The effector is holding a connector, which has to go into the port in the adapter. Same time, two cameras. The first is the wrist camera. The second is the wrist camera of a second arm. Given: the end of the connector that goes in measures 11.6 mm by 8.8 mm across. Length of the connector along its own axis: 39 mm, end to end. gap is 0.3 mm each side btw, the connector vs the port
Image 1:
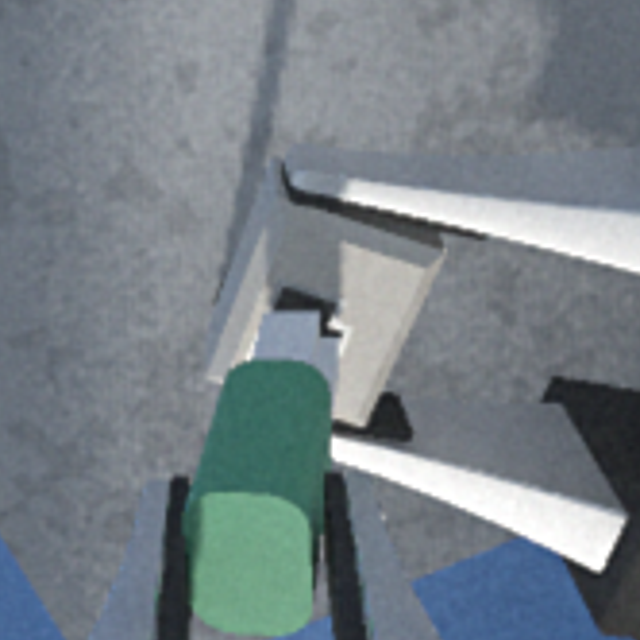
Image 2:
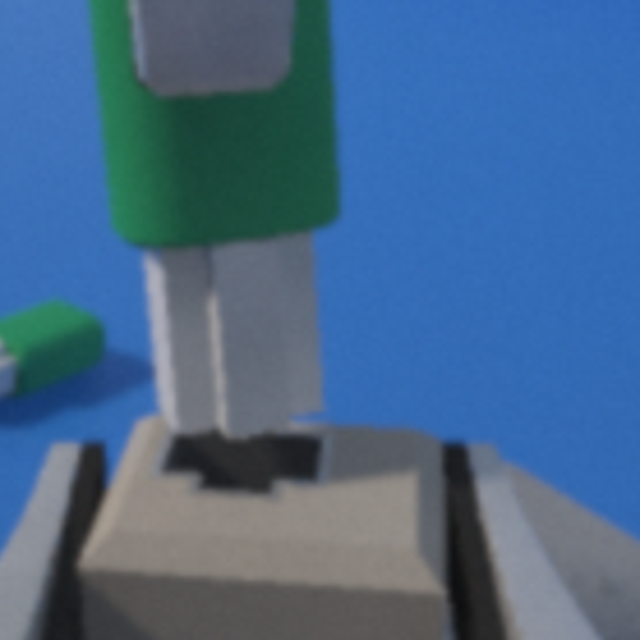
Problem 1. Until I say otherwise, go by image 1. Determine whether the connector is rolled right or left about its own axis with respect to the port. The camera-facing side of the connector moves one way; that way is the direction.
left
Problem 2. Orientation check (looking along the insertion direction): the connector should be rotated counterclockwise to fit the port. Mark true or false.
False
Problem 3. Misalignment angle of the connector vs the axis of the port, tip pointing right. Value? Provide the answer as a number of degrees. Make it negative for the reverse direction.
9
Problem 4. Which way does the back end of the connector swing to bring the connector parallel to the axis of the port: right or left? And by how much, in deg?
9 degrees right
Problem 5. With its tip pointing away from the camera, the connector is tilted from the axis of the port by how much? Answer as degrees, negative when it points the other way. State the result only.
-1
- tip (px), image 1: (293, 353)
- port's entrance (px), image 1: (292, 336)
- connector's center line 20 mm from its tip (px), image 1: (273, 449)
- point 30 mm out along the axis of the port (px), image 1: (306, 475)
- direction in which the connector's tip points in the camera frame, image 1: [0.17, -0.50, 0.85]
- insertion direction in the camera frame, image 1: [0.02, -0.47, 0.88]
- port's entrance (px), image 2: (244, 454)
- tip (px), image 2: (240, 411)
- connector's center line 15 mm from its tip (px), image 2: (226, 226)
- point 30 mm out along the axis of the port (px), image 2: (243, 87)
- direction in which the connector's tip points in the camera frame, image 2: [0.07, 0.96, 0.28]
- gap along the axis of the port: 3.8 mm
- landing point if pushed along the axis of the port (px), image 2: (240, 453)
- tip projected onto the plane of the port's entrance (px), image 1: (291, 338)
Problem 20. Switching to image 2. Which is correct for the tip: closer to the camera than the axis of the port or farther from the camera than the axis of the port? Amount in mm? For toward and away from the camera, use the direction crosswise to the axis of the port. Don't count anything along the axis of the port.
0.0 mm
